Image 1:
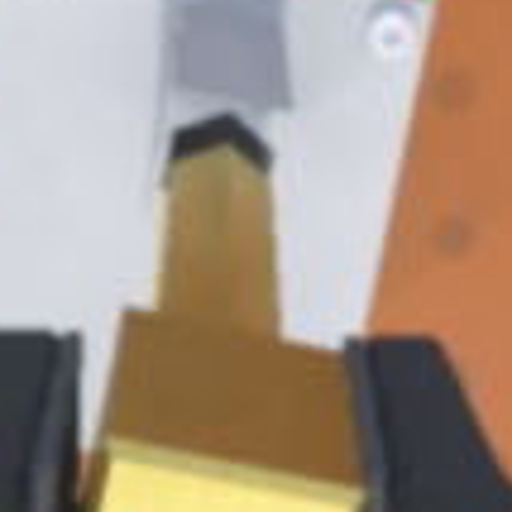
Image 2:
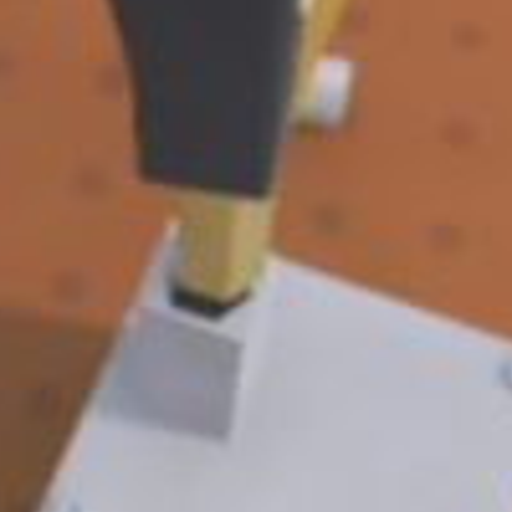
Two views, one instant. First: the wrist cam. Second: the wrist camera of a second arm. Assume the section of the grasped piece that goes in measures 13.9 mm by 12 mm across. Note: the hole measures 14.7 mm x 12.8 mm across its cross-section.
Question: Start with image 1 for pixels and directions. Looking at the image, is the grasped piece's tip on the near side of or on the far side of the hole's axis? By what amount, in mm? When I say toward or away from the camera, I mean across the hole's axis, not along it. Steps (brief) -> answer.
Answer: Image 1: leading end at (216, 202), hole at (217, 169)
Image 2: leading end at (219, 260), hole at (207, 279)
Let g be the gap along the axis, d the offset away from image 1's camera, and s the offset to the right in image 1
s ≈ -0.1 mm
In image 1 it looks 3.6 mm out along the axis: 0.32 g + 0.95 d = 3.6
In image 2 it looks 2.9 mm out along the axis: 0.44 g - 0.1 d + 0.89 s = 2.9
Solving: g = 7.1 mm, d = 1.4 mm
So: 1.4 mm to the far side
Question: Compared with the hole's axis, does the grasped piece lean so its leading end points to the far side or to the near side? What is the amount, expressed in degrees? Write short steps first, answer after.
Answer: If it were straight, the grasped piece would be seen about 19° from end-on
It's seen about 19° from end-on
Its tail end leans 19 - 19 = 0°
So: 0°
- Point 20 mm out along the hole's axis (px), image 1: (216, 230)
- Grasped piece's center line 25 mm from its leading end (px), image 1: (214, 287)
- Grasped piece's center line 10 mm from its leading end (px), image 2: (221, 228)
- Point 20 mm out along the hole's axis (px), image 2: (212, 216)
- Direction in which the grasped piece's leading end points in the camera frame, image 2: [-0.03, 0.42, 0.91]
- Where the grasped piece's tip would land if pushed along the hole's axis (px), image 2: (217, 281)
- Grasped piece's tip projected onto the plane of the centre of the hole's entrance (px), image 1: (216, 181)
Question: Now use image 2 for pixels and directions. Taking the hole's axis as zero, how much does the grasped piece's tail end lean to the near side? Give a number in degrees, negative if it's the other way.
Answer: 0
